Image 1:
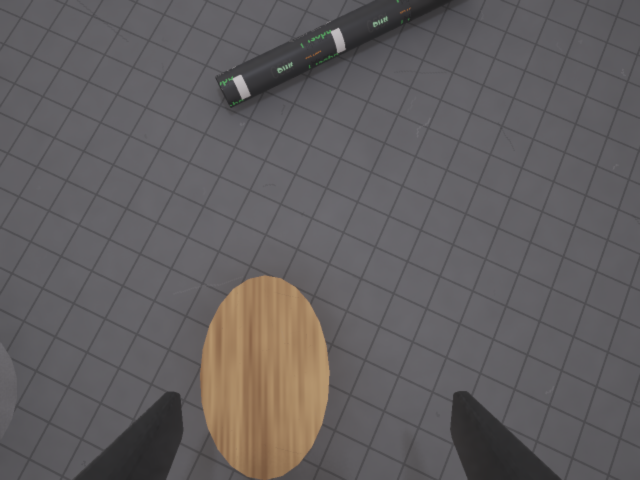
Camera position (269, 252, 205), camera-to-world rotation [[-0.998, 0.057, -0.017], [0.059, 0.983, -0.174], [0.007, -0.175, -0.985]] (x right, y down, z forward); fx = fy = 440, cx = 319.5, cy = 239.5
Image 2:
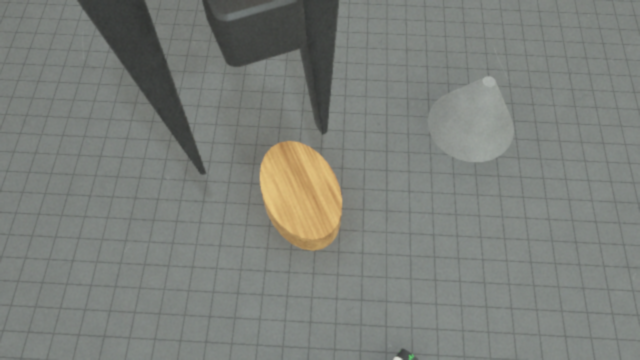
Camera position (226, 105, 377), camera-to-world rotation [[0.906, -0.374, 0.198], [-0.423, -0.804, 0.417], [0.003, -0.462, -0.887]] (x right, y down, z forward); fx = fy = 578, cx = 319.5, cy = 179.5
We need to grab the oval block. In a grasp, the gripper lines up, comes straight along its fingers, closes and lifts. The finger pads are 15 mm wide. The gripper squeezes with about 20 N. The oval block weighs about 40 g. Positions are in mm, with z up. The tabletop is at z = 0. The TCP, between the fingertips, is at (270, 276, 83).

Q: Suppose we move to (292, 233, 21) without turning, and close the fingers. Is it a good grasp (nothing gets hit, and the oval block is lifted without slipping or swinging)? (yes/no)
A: no

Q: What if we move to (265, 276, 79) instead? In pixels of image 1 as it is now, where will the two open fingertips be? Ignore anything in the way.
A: (204, 406) and (463, 406)

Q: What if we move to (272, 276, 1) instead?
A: (232, 374) and (391, 373)

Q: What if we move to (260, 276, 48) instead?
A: (243, 388) and (450, 388)

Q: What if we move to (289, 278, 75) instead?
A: (124, 416) and (378, 416)

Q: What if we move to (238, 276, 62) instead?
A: (306, 391) and (533, 391)

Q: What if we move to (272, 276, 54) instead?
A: (202, 394) and (418, 393)
